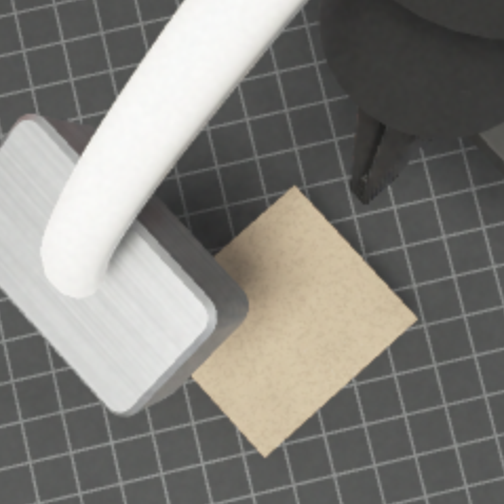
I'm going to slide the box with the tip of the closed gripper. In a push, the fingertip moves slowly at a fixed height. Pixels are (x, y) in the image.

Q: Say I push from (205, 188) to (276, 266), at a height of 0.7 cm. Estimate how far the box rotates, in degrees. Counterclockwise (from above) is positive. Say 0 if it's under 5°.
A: -8
